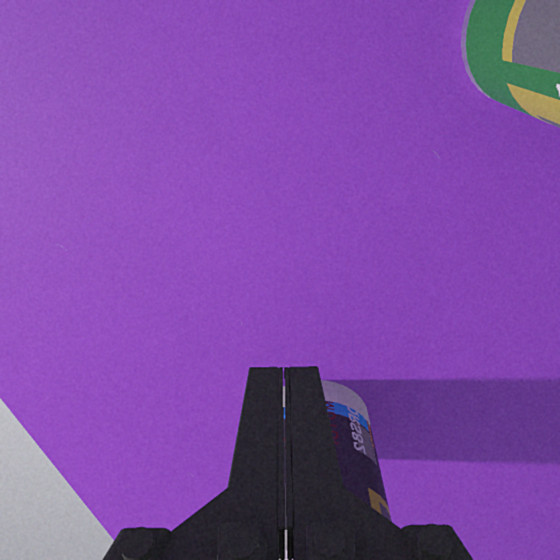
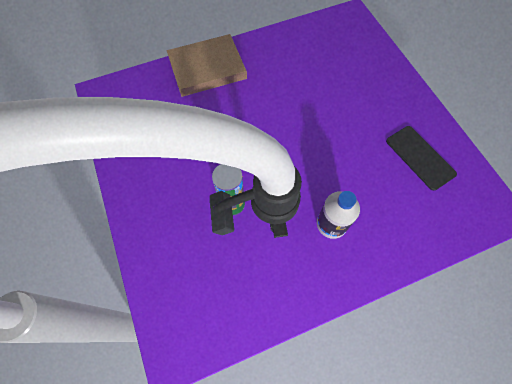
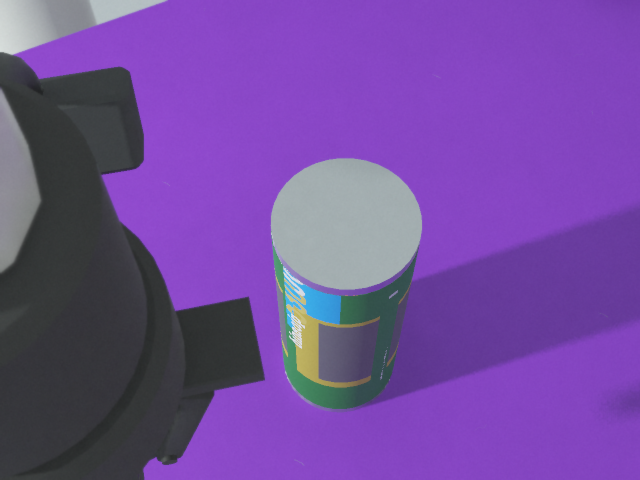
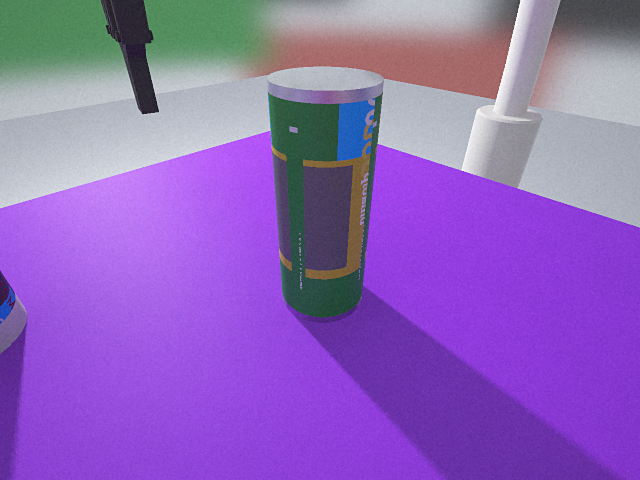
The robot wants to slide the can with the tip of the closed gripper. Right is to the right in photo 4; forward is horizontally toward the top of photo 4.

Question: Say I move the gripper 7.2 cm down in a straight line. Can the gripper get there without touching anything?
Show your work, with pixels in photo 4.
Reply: Path of the gripper's tip: (148, 110) to (175, 214)
Height above the table: 10.7 cm to 3.5 cm
Nothing is in the way.
Answer: Yes.
